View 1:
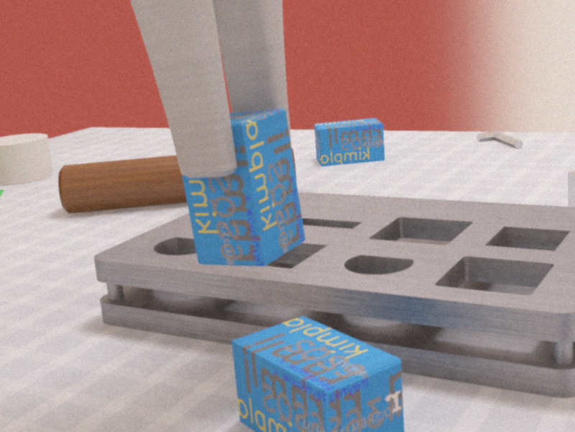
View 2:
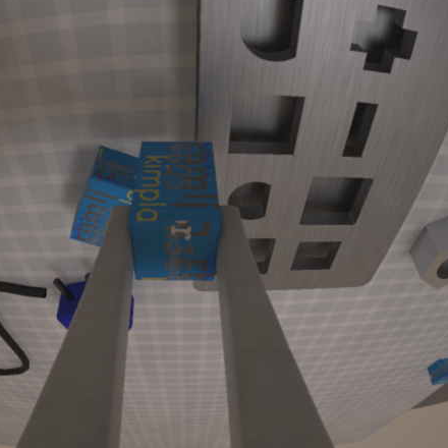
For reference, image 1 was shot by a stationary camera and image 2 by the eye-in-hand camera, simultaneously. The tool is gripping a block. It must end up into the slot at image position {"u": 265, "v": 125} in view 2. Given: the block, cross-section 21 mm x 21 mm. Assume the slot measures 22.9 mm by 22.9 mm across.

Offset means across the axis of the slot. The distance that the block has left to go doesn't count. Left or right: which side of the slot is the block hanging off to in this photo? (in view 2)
left
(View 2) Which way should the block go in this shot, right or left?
It should go right.
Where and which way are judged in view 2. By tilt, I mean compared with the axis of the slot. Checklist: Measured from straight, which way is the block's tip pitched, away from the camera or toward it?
The tip is pitched 4° away from the camera.
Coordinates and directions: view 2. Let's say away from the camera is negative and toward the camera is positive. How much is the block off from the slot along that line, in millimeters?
-5 mm
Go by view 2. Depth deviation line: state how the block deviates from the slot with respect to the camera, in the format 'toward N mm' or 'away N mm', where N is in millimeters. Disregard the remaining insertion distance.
away 5 mm
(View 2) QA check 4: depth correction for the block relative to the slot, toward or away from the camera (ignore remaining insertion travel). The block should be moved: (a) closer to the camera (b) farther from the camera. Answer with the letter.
a
